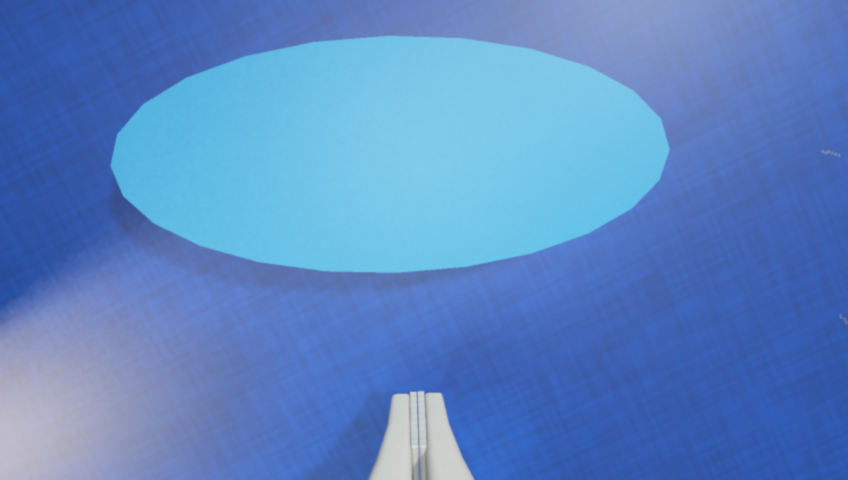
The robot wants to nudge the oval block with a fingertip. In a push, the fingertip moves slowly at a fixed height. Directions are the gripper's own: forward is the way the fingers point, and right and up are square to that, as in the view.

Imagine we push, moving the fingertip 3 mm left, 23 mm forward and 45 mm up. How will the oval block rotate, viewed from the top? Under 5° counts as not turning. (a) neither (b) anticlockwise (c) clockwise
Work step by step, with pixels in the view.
The push goes from (417, 408) to (395, 192).
In the view, it goes mostly up.
The center of mass is at (394, 156).
The push's line passes through the center of mass.
Pushing up, through the center of mass, slides it with almost no turn.
Answer: a
